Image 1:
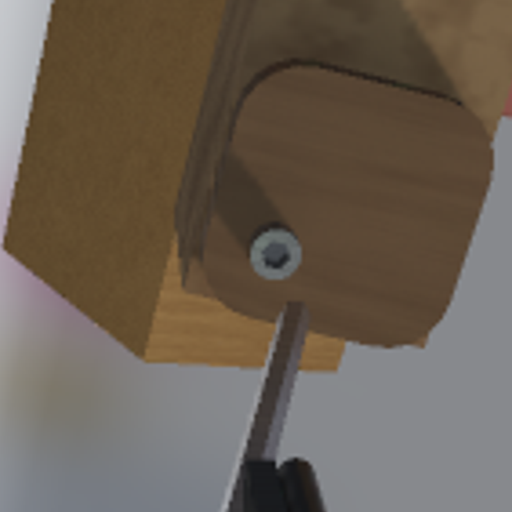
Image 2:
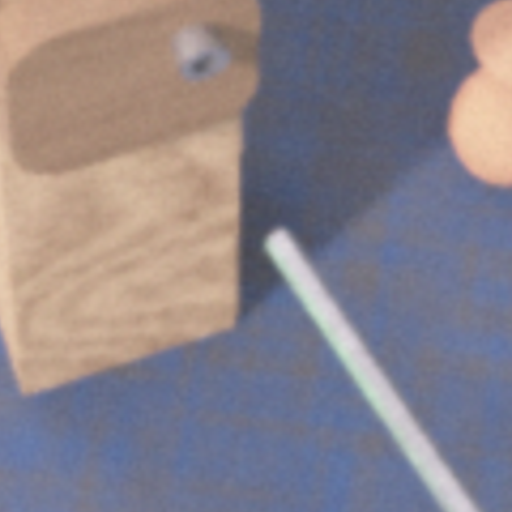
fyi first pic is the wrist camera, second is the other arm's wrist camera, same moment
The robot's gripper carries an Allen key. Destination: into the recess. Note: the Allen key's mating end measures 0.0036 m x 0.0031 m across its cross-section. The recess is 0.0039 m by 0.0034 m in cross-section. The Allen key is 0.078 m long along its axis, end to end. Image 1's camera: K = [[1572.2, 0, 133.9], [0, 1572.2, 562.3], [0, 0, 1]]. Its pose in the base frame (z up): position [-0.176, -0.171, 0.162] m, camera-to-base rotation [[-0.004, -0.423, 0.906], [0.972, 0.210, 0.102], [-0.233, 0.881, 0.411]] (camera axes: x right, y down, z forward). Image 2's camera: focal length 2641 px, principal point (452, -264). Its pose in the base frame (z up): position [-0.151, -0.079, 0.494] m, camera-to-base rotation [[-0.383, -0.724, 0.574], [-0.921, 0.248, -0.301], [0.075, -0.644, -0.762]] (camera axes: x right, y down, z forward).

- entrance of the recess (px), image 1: (276, 255)
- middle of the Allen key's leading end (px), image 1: (295, 313)
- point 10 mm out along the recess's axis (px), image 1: (282, 275)
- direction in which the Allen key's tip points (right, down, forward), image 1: [0.18, -0.46, 0.87]
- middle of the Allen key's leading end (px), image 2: (277, 237)
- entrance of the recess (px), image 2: (205, 64)
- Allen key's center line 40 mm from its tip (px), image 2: (451, 491)
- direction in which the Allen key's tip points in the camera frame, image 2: [-0.53, -0.61, 0.58]
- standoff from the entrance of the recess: 26.7 mm
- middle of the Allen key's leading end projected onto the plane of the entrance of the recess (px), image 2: (205, 64)
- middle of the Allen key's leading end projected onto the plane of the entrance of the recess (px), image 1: (275, 255)
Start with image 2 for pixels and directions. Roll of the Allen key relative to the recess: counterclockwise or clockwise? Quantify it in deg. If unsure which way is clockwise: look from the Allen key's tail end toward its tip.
Hard to tell from this view: probably between 1° counterclockwise and 32° counterclockwise. I'd look again from closer, or from another side.
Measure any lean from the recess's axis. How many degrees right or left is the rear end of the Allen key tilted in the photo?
10° right.
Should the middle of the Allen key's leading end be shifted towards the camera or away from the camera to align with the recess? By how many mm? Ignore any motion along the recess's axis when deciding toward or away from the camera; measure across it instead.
away, 0.1 mm
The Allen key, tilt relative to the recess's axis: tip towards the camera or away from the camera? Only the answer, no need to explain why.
away
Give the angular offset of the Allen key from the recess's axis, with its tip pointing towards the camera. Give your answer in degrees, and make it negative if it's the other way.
-3
